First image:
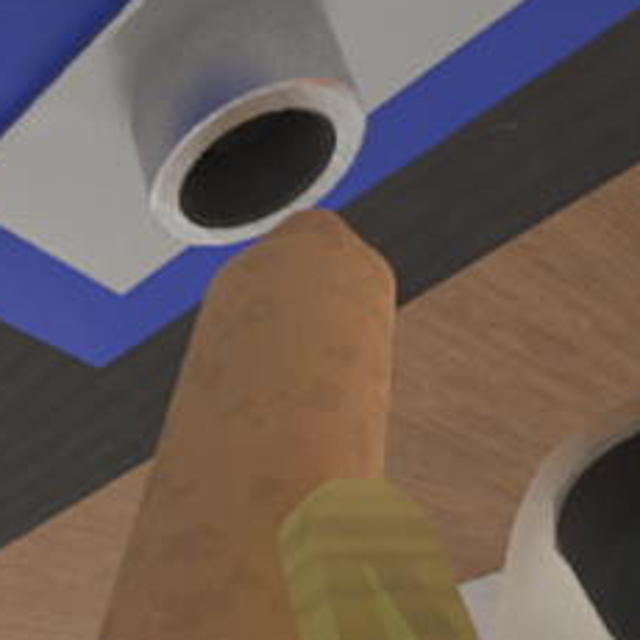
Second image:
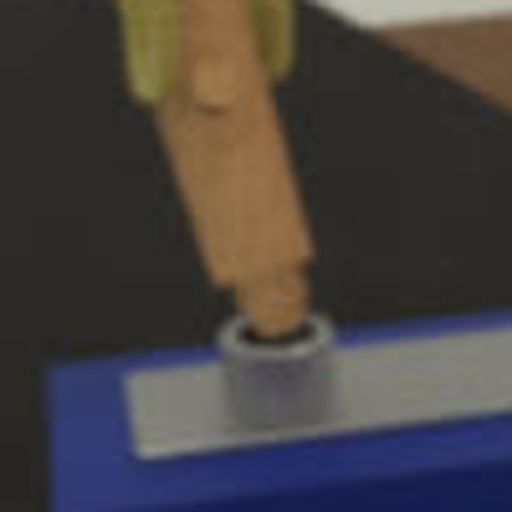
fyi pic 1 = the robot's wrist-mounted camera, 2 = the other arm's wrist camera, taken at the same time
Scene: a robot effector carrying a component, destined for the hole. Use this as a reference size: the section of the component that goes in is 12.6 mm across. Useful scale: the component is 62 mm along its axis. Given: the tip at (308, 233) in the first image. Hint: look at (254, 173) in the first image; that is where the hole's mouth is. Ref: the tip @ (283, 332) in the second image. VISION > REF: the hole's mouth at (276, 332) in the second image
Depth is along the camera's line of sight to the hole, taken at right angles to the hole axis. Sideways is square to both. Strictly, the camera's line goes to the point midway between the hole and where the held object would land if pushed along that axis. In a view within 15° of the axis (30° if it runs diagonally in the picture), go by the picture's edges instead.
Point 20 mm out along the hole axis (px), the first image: (302, 317)
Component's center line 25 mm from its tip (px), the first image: (275, 395)
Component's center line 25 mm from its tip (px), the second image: (243, 201)
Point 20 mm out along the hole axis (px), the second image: (269, 231)
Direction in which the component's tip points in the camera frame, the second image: [0.29, 0.96, 0.00]
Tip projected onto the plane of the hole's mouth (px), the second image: (284, 351)
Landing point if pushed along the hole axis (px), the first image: (299, 209)
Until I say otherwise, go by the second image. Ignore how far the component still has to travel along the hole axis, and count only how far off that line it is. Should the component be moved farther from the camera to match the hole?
Yes
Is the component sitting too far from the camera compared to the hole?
No
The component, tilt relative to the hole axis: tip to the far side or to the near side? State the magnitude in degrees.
Near side, 20 degrees
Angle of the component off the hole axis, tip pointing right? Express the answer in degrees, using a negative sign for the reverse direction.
+14
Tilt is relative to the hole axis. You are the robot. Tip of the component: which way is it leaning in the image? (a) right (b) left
a
